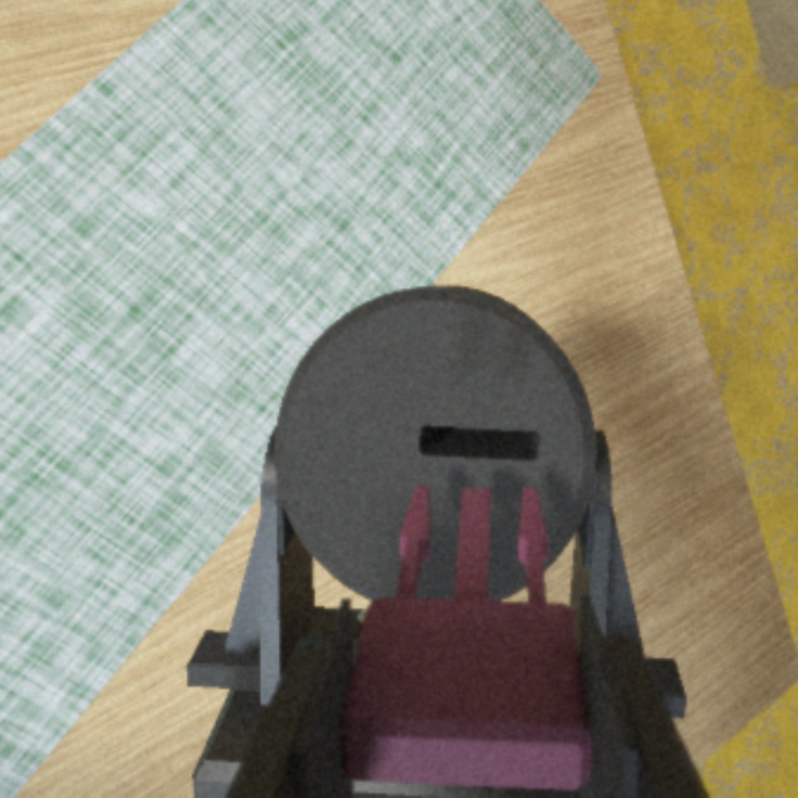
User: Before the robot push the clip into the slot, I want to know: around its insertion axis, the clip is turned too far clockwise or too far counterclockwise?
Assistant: Too far counterclockwise

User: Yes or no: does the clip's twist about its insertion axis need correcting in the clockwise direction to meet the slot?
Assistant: Yes

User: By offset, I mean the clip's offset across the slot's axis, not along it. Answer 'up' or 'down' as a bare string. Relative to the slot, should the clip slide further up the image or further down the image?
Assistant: up

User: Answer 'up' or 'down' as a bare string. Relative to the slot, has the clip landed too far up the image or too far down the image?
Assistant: down

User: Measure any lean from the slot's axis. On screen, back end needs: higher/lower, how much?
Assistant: Higher, 18°
